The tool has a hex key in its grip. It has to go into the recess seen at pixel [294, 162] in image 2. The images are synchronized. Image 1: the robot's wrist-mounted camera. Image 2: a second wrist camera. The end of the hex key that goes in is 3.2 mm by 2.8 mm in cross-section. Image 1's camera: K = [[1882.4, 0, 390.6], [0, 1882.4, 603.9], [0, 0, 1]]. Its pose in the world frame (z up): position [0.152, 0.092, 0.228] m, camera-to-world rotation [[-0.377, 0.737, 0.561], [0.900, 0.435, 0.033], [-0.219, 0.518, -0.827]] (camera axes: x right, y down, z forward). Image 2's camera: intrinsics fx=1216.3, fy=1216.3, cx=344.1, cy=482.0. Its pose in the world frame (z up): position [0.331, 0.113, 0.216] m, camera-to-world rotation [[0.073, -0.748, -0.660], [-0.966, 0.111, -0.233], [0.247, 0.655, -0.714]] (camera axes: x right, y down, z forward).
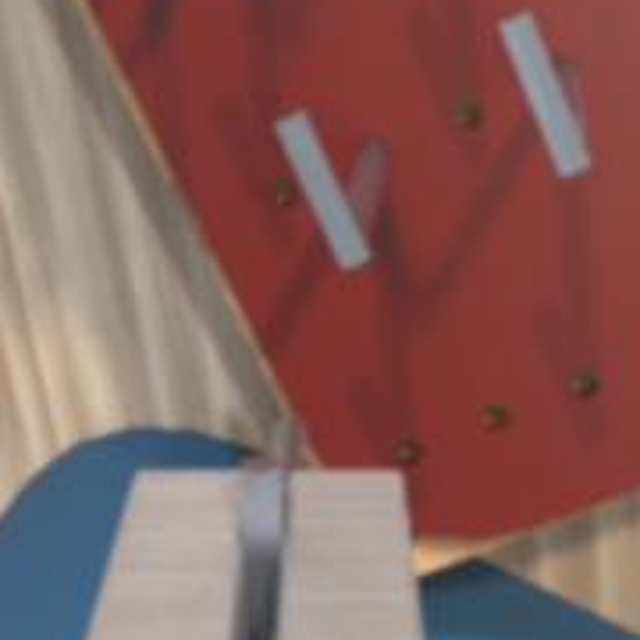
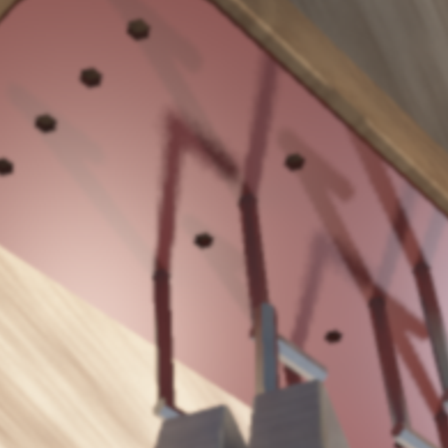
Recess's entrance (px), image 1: (284, 192)
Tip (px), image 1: (290, 431)
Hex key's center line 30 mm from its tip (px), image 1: (271, 582)
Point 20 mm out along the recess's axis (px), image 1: (262, 247)
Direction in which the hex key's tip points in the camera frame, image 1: [0.00, -0.47, 0.88]
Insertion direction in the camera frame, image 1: [0.06, -0.47, 0.88]
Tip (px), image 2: (265, 310)
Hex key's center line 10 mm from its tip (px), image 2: (267, 362)
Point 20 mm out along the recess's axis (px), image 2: (306, 238)
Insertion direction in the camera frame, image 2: [-0.12, -0.75, 0.65]
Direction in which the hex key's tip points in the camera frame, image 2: [-0.06, -0.77, 0.64]
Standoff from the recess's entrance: 44.2 mm
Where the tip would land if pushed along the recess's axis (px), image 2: (243, 125)
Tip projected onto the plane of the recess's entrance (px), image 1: (333, 278)
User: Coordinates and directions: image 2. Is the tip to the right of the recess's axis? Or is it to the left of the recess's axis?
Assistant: Left
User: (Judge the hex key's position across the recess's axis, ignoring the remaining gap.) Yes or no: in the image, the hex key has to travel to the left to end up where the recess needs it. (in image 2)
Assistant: No
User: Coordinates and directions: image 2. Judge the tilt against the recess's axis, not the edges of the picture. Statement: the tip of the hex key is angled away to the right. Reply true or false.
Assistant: true
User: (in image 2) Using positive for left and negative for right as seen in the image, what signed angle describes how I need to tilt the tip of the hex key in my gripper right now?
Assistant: 3°
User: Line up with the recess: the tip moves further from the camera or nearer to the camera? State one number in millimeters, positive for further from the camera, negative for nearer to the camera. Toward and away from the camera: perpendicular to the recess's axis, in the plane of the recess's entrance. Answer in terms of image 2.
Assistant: 8.1
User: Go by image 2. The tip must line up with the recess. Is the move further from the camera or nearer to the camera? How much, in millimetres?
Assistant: Further, 8.1 mm
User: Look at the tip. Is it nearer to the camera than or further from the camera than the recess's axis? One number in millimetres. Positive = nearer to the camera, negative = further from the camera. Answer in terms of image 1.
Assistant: -7.2
